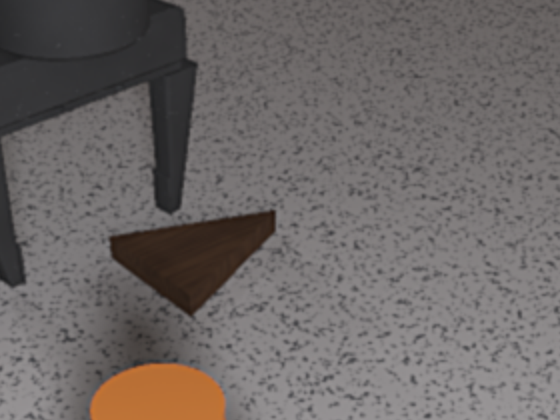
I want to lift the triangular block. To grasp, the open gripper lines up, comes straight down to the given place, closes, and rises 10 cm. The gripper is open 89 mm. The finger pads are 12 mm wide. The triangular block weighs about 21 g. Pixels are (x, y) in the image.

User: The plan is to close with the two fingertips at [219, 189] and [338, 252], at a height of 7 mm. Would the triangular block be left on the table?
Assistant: No
